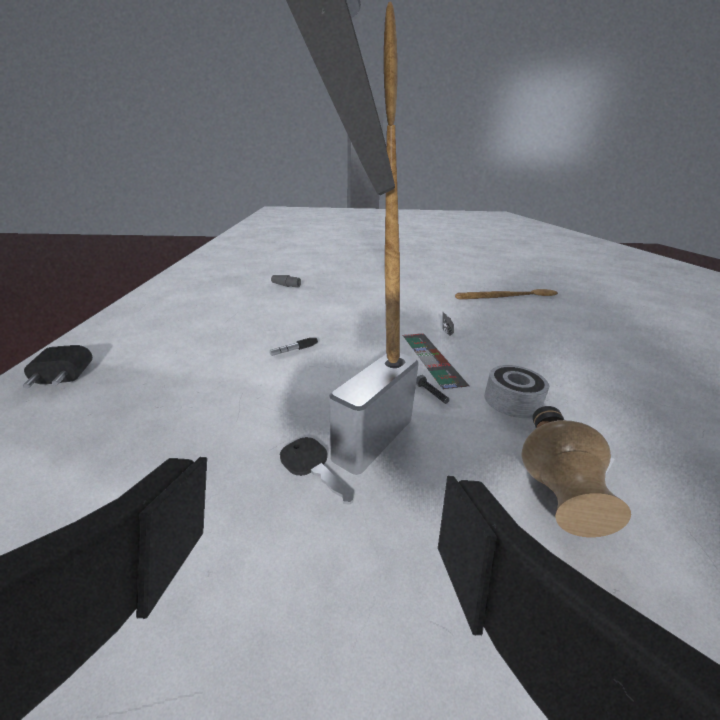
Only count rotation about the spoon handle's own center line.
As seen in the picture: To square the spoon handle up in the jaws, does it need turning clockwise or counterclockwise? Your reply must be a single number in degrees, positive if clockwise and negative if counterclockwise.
0
